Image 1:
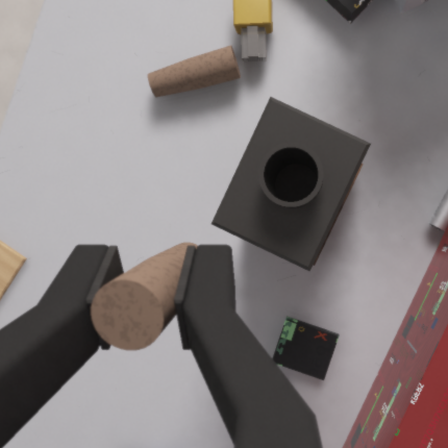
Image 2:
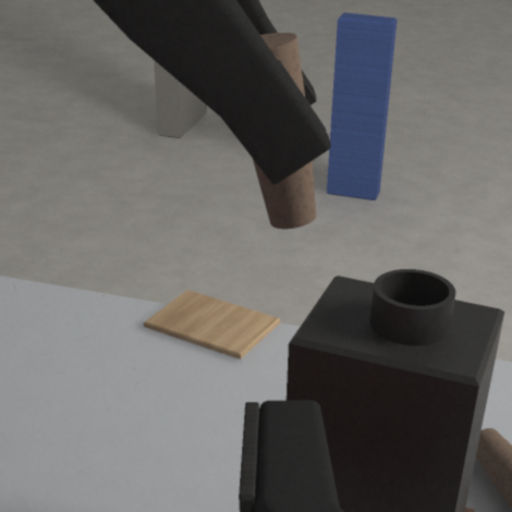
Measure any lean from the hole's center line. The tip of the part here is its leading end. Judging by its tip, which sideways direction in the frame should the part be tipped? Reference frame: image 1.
Left
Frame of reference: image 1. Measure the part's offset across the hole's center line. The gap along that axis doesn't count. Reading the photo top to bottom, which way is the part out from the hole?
Toward the bottom
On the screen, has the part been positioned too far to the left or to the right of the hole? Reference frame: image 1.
It has been positioned too far to the left.
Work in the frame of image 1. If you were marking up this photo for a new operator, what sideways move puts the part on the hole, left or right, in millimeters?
Right, 30 mm
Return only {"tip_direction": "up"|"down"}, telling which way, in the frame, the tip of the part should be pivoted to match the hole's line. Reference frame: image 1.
{"tip_direction": "down"}
